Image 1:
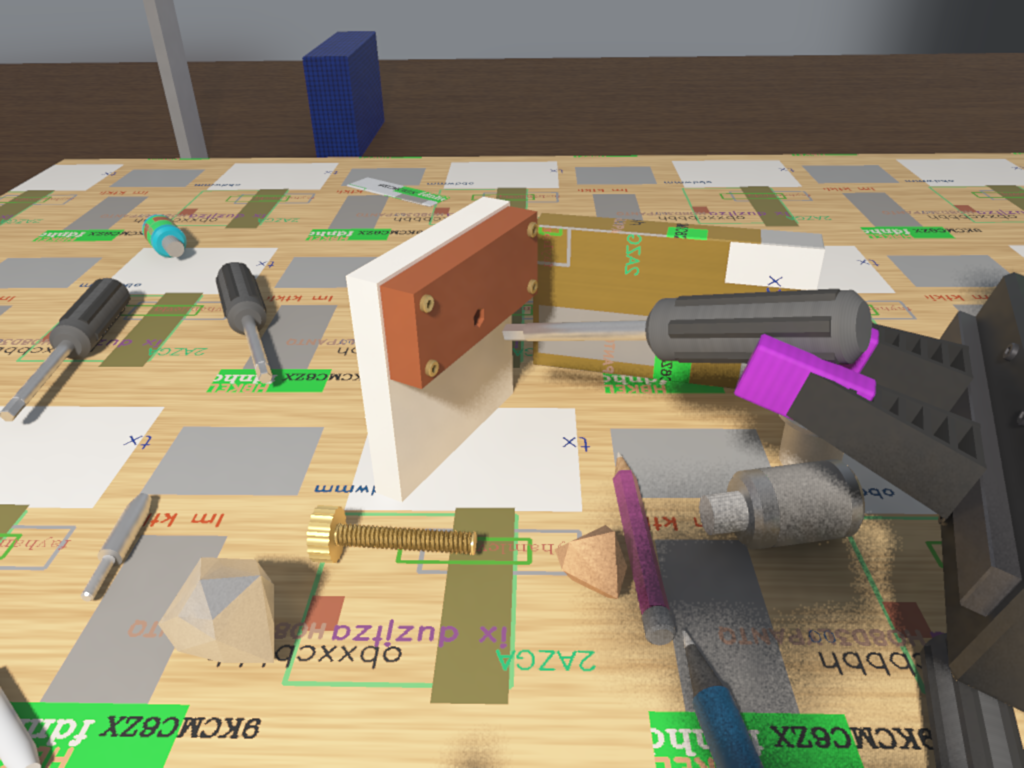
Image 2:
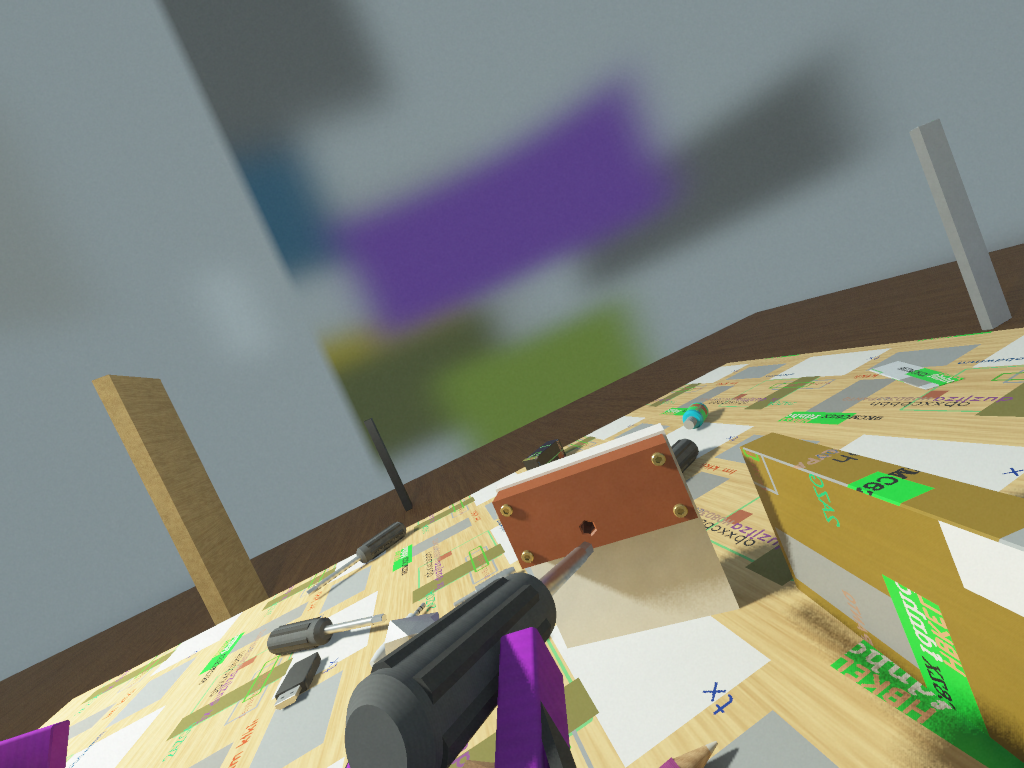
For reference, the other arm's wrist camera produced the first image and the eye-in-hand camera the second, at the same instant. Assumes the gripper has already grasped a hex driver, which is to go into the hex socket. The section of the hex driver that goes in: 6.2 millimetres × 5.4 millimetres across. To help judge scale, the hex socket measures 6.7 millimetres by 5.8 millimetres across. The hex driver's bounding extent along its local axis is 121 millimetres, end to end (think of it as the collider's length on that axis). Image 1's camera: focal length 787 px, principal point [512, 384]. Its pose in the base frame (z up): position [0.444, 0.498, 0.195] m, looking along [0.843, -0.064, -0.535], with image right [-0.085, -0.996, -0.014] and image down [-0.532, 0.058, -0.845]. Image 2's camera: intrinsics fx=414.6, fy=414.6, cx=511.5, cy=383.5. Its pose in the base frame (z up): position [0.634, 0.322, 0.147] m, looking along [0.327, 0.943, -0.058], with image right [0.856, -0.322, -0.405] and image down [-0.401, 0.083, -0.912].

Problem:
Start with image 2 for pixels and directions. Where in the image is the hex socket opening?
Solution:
[587, 528]
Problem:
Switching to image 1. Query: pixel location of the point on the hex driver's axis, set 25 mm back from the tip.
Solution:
[563, 331]
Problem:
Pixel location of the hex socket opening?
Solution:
[478, 317]
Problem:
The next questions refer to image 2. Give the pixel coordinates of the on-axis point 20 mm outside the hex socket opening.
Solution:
[585, 552]
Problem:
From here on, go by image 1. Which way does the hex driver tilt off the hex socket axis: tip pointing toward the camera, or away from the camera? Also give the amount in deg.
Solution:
Away, 16.0°
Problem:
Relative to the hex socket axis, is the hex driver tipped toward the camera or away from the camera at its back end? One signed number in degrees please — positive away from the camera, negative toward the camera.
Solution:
-16.0
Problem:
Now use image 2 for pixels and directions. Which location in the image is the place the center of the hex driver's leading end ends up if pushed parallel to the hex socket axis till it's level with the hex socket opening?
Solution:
[588, 533]
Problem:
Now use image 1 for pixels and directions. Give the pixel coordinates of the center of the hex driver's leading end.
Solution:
[507, 332]
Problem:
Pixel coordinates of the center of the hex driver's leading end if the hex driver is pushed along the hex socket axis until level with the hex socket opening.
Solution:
[477, 324]
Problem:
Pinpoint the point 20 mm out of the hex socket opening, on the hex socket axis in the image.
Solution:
[527, 329]
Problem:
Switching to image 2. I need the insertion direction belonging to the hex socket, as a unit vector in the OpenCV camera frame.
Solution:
[0.22, -0.16, 0.96]
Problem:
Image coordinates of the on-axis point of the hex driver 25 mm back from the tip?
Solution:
[567, 566]
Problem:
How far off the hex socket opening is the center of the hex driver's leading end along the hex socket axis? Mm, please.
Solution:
12.3 mm
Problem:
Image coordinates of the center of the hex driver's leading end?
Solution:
[586, 548]
